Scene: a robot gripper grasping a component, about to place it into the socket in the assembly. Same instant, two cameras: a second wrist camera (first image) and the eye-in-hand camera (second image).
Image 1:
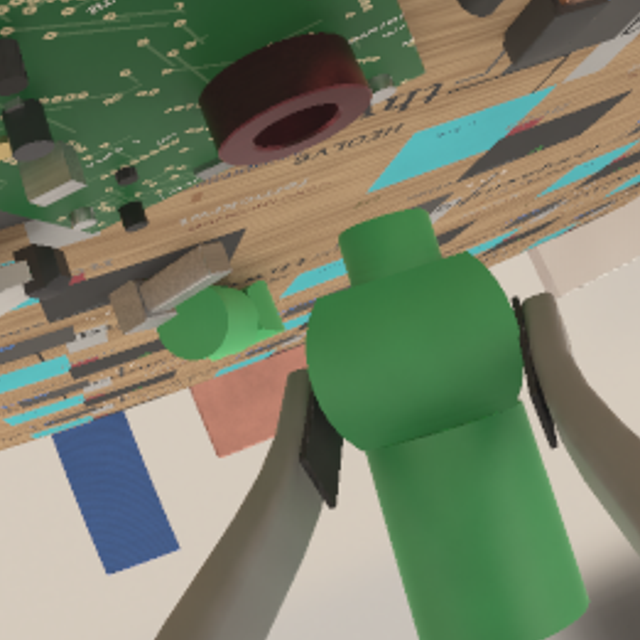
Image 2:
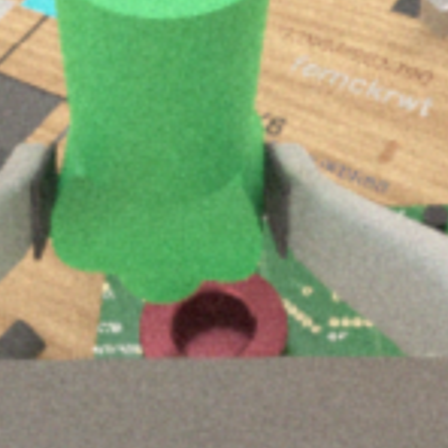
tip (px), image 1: (382, 224)
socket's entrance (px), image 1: (297, 128)
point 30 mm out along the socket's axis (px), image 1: (359, 272)
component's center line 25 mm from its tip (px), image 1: (422, 357)
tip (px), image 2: (161, 267)
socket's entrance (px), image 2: (212, 323)
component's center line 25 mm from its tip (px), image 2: (162, 185)
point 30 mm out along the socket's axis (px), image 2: (199, 237)
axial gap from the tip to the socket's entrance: 24 mm
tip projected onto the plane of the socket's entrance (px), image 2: (176, 334)
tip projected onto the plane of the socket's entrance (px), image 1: (329, 107)
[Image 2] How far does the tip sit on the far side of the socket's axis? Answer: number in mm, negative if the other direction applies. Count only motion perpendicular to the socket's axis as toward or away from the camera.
-1
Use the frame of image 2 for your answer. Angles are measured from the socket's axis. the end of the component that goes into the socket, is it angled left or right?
left
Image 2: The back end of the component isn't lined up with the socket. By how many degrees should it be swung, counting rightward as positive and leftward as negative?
-7°
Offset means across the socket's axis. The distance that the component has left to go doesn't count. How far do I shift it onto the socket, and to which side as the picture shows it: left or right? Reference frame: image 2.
8 mm to the right
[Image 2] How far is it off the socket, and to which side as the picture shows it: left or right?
8 mm to the left
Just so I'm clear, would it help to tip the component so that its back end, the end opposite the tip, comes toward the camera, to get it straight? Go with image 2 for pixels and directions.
No
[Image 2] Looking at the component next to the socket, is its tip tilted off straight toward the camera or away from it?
Its tip is tilted off away from the camera.
